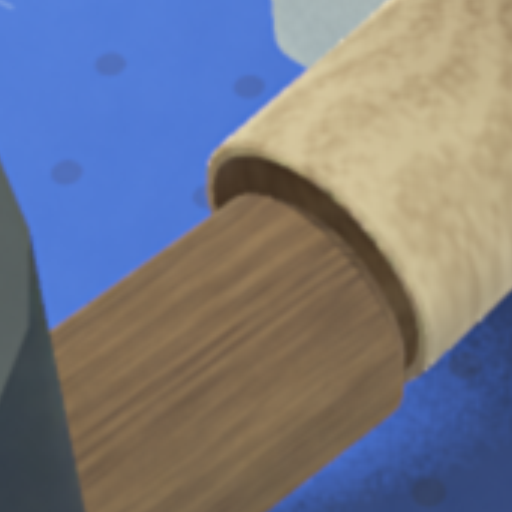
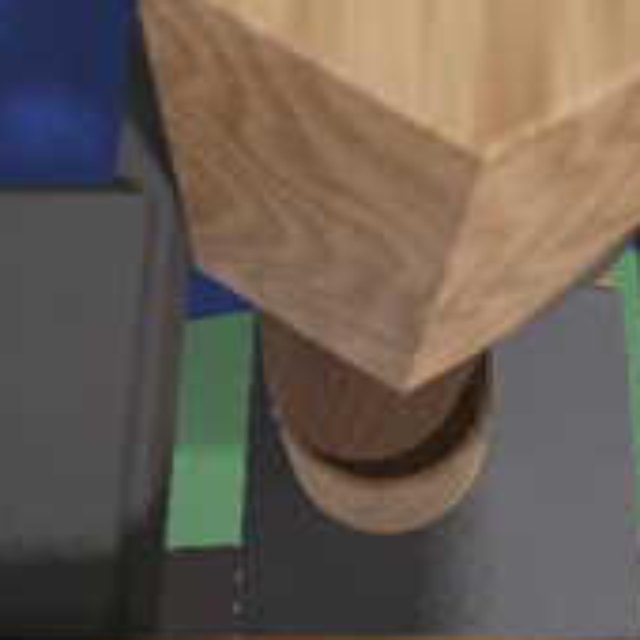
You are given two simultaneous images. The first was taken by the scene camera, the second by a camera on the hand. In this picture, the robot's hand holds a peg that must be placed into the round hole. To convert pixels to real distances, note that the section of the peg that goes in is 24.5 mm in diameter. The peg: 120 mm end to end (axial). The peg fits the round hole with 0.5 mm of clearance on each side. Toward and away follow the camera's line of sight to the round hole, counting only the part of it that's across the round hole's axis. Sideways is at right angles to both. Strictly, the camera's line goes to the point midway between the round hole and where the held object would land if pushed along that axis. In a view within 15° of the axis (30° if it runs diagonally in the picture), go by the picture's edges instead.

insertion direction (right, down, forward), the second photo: [0.00, 0.51, 0.86]
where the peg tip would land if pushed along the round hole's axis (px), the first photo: (334, 288)
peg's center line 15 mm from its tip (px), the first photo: (205, 386)
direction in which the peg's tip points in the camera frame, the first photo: [0.72, -0.52, 0.46]
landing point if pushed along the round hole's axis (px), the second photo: (363, 360)
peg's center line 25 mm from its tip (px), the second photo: (373, 306)
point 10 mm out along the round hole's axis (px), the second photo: (381, 349)
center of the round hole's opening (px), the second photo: (383, 372)
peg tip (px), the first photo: (326, 296)
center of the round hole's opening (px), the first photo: (314, 266)
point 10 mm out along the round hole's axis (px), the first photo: (240, 333)
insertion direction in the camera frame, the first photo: [0.66, -0.59, 0.46]

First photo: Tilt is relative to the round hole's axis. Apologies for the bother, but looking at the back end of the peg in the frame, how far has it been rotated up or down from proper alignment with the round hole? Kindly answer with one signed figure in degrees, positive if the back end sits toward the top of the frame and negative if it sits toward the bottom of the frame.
+5.2°
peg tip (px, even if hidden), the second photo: (363, 358)
